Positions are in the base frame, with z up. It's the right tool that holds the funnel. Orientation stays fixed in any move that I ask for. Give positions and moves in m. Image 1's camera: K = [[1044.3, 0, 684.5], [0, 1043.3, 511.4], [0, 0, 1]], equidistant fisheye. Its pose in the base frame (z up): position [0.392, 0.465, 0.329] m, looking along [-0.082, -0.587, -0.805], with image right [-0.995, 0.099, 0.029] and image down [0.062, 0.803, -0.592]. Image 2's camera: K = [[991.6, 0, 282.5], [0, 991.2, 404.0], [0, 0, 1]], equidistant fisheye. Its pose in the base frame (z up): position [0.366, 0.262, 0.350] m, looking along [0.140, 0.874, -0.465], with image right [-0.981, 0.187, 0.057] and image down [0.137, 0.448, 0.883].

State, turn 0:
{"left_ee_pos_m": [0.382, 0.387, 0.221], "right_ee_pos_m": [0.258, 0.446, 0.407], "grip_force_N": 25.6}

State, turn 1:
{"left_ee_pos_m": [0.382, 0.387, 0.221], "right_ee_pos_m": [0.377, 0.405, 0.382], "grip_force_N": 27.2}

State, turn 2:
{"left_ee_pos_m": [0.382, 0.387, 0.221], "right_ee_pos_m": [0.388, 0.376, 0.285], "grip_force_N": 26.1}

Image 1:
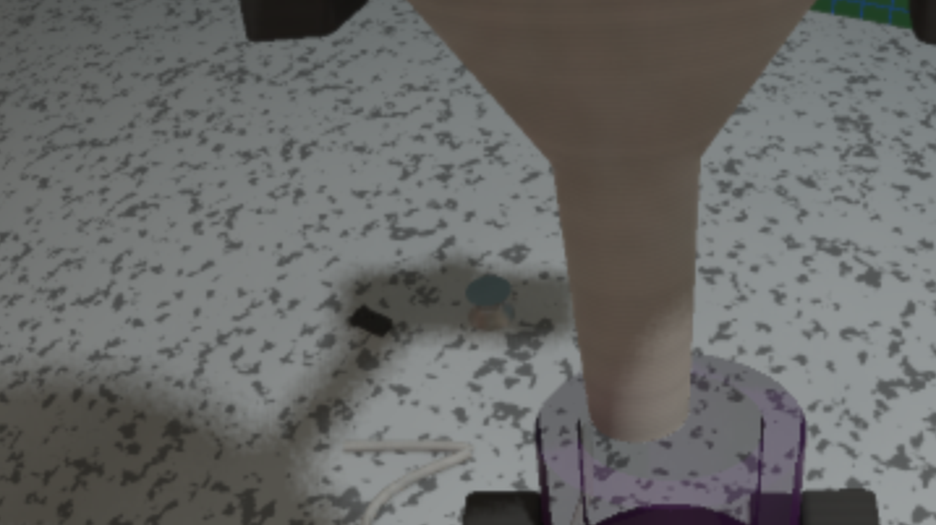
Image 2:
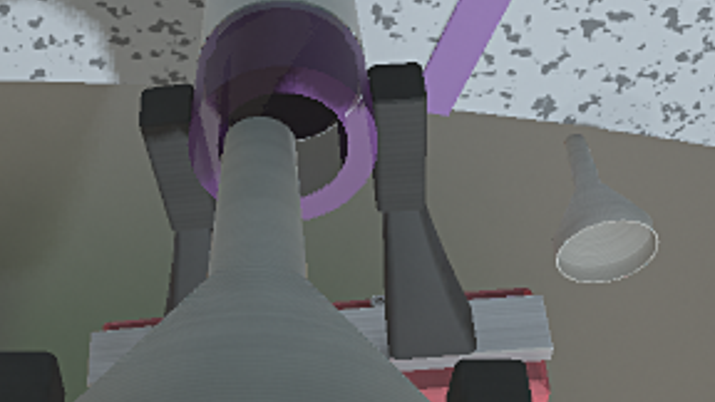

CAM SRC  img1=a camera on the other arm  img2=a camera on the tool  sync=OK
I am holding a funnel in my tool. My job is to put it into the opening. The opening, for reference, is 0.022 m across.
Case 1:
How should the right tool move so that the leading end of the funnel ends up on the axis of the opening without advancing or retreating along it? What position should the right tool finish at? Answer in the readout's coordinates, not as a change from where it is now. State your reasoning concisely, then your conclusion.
Now at [0.388, 0.376, 0.285]
Move by [-0.004, 0.002, 0.000]
x: 0.388 - 0.004 = 0.384
y: 0.376 + 0.002 = 0.378
z: 0.285 + 0.000 = 0.285
Final answer: [0.384, 0.378, 0.285]
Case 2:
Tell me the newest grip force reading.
26.1 N
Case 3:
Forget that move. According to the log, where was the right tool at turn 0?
[0.258, 0.446, 0.407]
